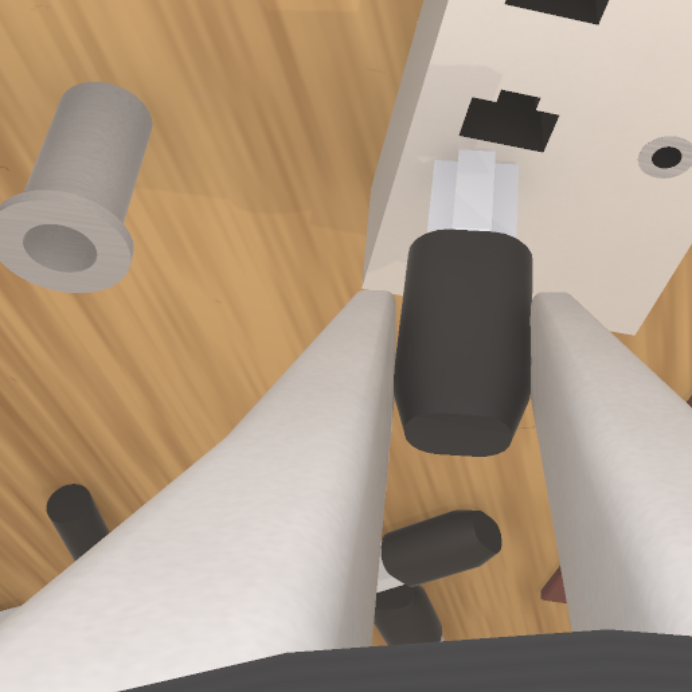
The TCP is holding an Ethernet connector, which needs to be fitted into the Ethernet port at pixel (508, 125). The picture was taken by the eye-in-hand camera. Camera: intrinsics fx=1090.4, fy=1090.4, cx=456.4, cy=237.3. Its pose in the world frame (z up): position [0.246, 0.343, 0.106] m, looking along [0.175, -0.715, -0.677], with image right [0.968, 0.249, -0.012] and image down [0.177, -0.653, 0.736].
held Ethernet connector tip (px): [476, 178]
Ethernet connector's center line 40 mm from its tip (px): [459, 420]
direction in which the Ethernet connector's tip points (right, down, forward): [0.06, -0.74, 0.67]
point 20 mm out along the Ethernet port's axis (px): [512, 235]
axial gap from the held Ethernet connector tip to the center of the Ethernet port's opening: 0 mm
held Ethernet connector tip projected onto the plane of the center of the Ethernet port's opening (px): [476, 175]
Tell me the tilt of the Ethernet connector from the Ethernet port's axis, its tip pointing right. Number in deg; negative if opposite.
3
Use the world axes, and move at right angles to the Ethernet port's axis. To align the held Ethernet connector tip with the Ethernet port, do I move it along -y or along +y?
+y
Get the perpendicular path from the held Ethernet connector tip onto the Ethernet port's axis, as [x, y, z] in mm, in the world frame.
[1.8, 10.2, 0.0]
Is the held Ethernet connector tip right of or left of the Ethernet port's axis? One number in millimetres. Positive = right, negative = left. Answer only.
-5
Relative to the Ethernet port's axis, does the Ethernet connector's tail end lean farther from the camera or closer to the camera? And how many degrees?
0°
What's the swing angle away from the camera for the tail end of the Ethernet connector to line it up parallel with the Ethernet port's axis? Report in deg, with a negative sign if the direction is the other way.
0
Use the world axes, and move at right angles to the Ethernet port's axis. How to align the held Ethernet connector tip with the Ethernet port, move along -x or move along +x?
+x
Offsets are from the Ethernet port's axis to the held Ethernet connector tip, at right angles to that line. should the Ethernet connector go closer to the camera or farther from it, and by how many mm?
closer to the camera, 9 mm
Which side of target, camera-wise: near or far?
Far.
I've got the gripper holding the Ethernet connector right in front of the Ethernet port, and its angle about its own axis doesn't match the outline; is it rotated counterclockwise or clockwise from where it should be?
It's rotated 13° counterclockwise from where it should be.
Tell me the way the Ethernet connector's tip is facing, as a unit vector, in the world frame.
[0.05, 0.02, -1.00]
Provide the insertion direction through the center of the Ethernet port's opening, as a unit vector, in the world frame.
[0.00, 0.00, -1.00]
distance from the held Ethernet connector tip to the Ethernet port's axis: 10 mm
